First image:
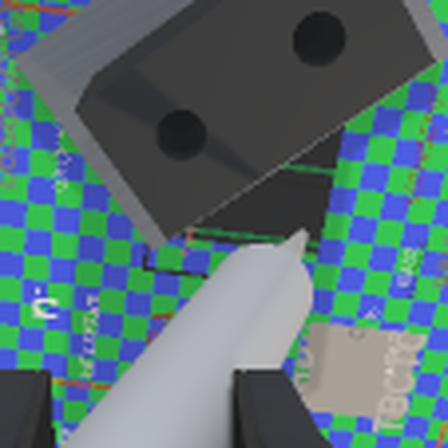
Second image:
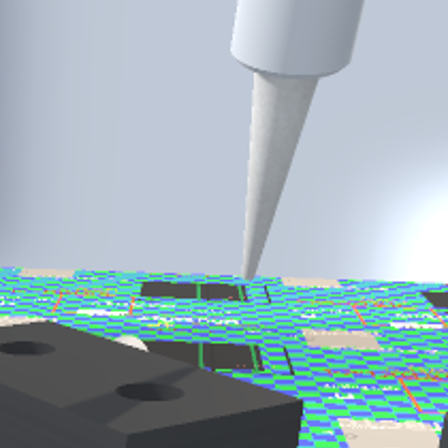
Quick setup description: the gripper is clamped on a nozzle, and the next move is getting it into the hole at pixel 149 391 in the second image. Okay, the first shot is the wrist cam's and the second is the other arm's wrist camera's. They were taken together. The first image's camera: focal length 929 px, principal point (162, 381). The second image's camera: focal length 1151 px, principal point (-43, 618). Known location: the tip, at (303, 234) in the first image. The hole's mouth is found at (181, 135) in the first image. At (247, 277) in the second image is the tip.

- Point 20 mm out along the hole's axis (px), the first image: (183, 154)
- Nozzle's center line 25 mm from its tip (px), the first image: (277, 270)
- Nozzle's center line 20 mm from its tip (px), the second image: (269, 163)
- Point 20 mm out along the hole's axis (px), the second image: (160, 261)
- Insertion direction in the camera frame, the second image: [-0.01, 0.90, 0.44]
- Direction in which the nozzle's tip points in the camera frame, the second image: [0.00, 0.71, 0.71]
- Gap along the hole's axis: 13.6 mm
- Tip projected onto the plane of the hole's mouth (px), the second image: (239, 355)
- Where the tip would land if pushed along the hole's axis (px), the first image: (294, 217)
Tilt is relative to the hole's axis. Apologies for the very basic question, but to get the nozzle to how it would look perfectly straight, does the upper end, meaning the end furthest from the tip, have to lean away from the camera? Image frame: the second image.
Yes
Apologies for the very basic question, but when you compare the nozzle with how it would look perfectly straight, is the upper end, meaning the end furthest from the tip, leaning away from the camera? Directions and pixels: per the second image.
No
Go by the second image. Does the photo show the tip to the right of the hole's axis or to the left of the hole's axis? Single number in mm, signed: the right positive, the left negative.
14.1
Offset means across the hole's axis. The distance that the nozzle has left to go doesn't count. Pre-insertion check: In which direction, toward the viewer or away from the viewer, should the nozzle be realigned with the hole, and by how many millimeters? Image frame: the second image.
Toward the viewer, 28.1 mm
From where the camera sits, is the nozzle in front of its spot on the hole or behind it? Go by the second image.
behind
